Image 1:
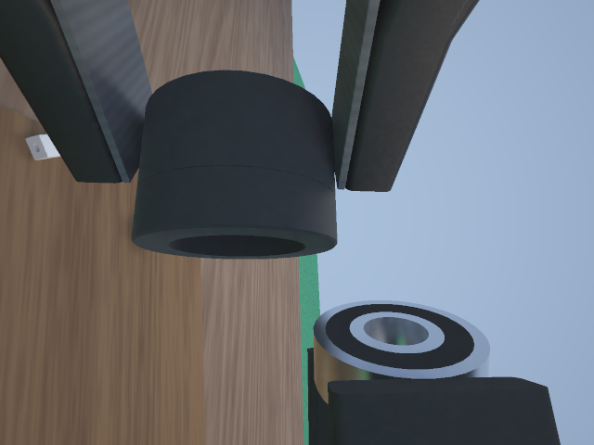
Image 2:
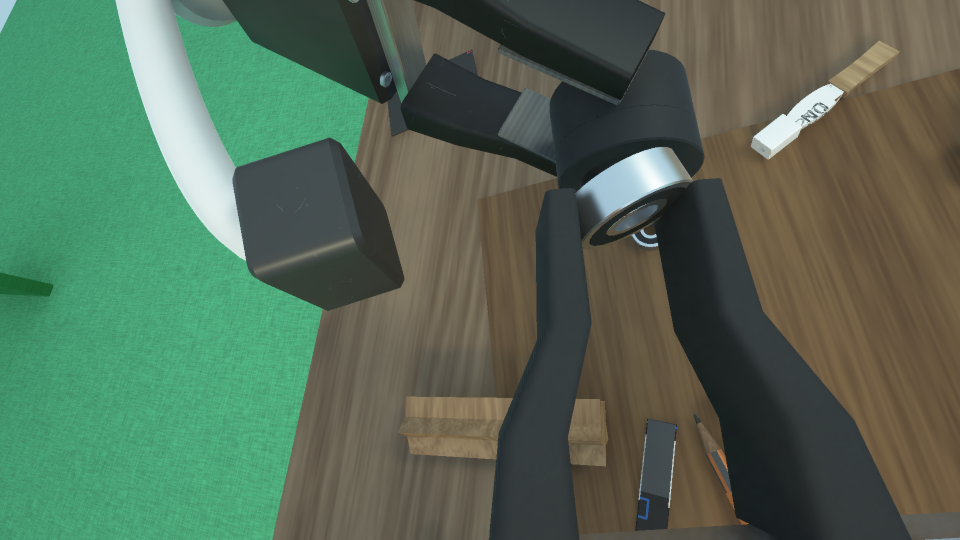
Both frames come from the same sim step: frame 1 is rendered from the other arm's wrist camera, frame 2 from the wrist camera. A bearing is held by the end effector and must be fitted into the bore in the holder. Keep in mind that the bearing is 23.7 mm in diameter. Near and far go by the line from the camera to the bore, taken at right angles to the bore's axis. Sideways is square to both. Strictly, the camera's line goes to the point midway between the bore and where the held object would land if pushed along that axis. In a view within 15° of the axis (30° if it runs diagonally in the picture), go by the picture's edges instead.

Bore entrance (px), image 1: [239, 247]
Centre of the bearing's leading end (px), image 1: [395, 329]
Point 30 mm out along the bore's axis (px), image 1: [233, 431]
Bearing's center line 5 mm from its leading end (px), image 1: [394, 362]
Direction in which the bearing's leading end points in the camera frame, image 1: [-0.02, -0.99, -0.12]
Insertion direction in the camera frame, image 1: [-0.01, -0.97, 0.24]
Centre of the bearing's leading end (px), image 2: [617, 186]
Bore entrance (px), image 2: [628, 177]
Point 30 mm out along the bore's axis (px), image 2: [647, 290]
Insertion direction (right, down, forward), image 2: [-0.06, -0.96, 0.28]
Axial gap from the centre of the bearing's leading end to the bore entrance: 14 mm
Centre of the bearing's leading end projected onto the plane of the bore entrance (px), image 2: [607, 126]
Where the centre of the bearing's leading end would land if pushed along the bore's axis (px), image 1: [387, 236]
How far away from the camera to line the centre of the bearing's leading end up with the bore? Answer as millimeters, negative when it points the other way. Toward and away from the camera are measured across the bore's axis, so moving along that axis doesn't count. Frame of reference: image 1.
9
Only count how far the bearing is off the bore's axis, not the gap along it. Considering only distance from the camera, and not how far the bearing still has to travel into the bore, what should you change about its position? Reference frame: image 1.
Move it farther from the camera
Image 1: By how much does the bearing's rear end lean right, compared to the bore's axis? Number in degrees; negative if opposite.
0
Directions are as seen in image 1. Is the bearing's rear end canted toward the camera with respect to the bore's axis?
No
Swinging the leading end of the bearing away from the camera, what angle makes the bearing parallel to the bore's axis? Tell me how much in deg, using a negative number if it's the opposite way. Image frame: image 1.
21
